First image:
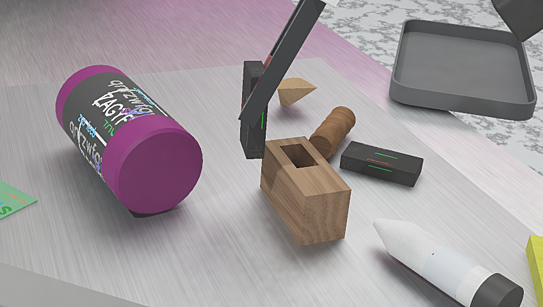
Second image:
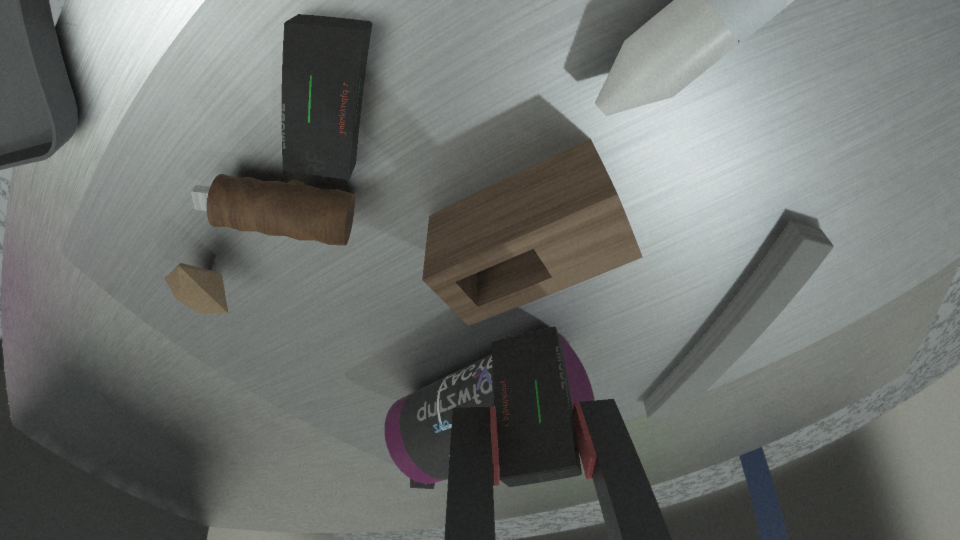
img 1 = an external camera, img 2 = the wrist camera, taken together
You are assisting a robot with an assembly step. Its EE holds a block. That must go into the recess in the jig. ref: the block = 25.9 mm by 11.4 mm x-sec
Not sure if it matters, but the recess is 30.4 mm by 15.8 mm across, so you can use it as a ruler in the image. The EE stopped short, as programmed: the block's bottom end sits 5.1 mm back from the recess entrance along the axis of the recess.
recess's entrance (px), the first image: (298, 155)
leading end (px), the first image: (251, 149)
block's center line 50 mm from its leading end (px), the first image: (256, 77)
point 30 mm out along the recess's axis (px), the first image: (303, 114)
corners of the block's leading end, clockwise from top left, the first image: (240, 140), (255, 140), (262, 158), (247, 159)
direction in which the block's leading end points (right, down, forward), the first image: [-0.06, 0.87, 0.48]
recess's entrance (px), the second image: (503, 279)
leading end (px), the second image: (526, 340)
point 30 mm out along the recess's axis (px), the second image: (509, 350)
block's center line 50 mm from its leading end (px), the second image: (539, 460)
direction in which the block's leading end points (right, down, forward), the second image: [-0.02, -0.71, 0.71]
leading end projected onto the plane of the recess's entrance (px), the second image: (525, 330)
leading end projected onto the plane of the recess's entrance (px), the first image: (251, 156)

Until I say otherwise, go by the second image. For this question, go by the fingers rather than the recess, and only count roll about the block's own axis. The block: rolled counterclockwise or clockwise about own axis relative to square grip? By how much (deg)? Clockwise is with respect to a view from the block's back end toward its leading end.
counterclockwise, 19.5°

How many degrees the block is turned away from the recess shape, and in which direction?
9.4° clockwise

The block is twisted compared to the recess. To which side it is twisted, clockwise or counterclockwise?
Clockwise

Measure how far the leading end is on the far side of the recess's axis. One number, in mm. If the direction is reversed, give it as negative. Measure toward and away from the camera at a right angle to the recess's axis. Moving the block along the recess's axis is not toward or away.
31

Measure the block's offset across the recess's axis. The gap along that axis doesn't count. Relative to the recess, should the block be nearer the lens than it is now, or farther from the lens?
Nearer
